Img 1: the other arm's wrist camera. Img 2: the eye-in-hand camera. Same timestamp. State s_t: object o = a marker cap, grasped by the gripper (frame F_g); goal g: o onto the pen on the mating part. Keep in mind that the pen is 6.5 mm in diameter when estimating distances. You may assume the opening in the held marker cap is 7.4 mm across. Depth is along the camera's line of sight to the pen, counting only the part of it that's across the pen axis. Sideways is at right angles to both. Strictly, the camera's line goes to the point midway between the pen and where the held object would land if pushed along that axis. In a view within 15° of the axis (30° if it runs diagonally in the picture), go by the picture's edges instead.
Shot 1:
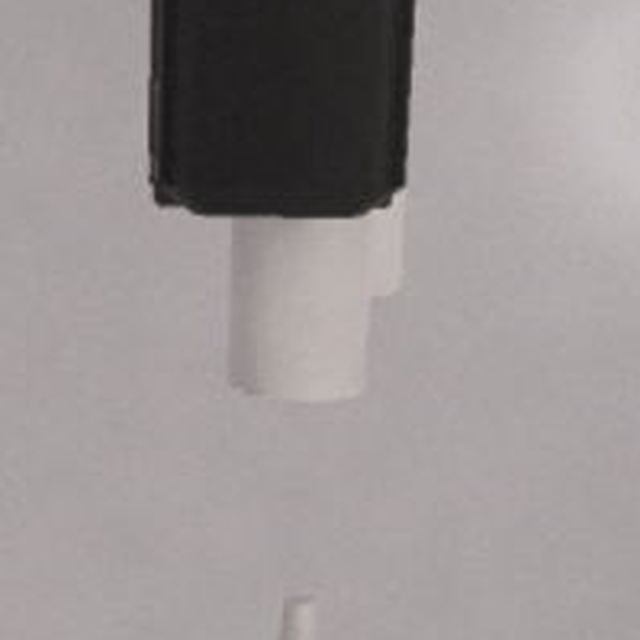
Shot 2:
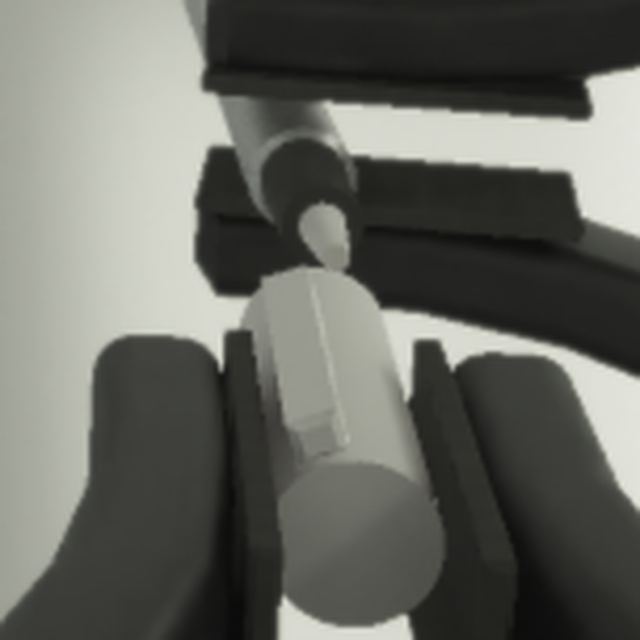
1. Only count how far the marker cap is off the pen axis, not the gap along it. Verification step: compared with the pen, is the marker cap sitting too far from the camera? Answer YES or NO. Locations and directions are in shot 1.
YES
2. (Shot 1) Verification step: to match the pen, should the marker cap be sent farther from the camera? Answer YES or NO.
NO
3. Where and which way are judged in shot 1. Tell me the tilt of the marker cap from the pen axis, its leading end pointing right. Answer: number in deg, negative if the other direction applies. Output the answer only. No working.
+1
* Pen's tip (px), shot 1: (298, 599)
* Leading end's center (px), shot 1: (295, 388)
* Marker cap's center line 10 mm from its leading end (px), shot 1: (301, 240)
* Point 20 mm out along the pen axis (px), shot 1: (317, 312)
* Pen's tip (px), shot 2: (336, 257)
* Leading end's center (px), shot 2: (311, 336)
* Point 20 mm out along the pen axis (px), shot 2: (379, 359)
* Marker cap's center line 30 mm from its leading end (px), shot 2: (353, 539)
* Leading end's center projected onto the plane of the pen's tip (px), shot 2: (286, 266)
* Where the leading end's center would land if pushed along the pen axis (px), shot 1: (283, 582)
